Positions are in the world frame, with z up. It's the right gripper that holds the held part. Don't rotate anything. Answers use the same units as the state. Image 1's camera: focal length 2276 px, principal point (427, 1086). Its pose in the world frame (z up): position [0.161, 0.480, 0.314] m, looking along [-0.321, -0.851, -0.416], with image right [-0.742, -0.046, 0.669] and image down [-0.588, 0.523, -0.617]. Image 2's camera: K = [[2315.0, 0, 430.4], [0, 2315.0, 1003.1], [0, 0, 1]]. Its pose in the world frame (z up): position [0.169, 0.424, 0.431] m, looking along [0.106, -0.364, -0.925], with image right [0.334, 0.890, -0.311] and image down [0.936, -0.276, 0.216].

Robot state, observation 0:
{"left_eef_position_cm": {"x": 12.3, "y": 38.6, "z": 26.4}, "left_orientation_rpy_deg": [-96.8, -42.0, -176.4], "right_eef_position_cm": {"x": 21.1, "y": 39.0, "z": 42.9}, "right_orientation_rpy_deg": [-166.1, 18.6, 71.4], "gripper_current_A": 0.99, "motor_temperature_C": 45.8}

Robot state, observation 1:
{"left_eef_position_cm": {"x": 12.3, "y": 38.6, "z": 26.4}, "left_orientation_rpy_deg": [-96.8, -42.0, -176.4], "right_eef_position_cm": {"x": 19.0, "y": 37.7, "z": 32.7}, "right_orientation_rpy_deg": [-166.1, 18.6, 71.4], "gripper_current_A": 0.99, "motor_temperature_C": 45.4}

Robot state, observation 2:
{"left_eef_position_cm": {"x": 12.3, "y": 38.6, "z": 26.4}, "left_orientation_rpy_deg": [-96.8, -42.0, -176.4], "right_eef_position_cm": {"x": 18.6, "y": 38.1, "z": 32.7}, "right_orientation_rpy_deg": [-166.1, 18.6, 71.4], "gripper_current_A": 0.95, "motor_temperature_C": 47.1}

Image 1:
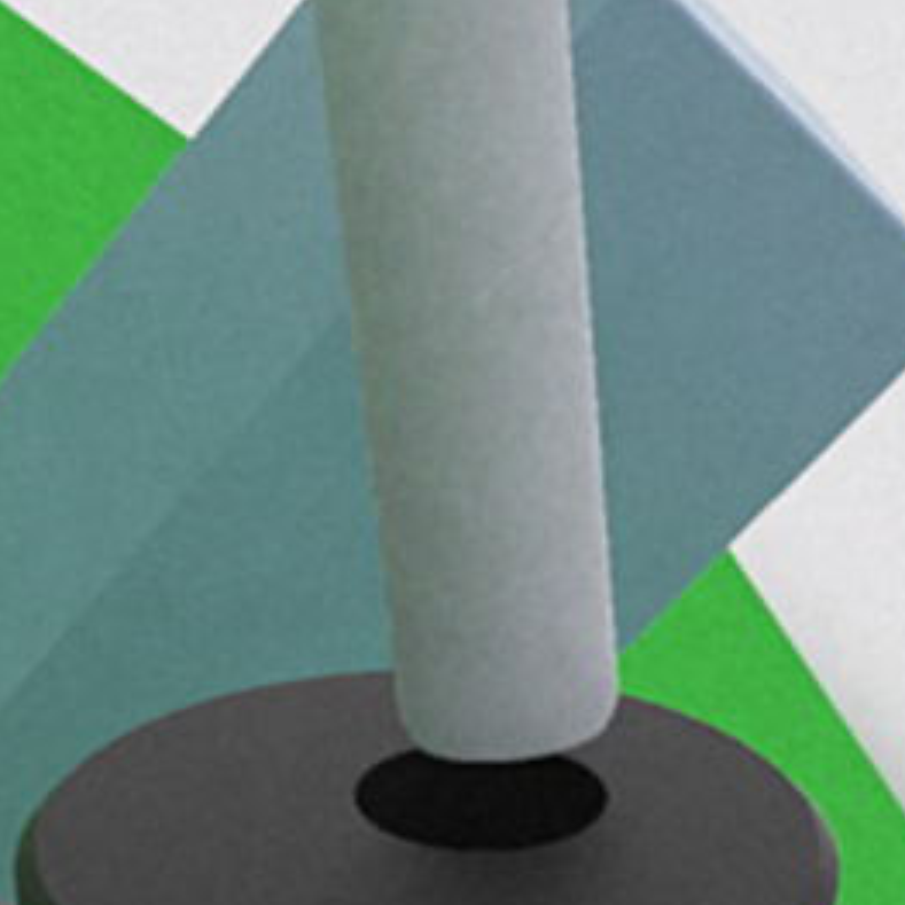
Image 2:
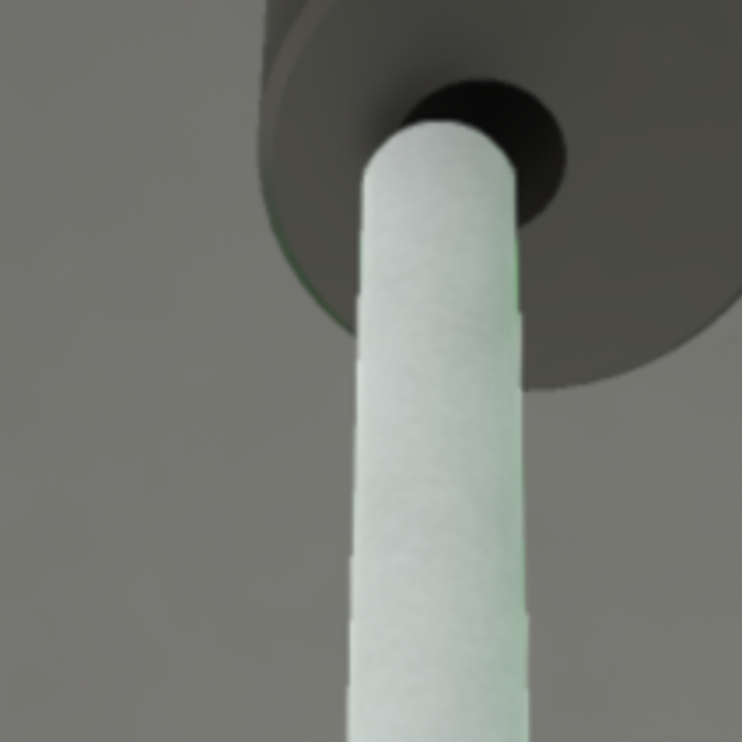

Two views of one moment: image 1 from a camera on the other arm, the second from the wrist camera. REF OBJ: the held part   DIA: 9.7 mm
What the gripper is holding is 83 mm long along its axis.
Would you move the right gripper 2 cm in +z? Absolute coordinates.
{"x": 18.6, "y": 38.1, "z": 34.7}
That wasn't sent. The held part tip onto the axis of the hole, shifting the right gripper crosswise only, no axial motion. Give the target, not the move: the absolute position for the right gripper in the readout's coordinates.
{"x": 18.7, "y": 38.3, "z": 32.6}
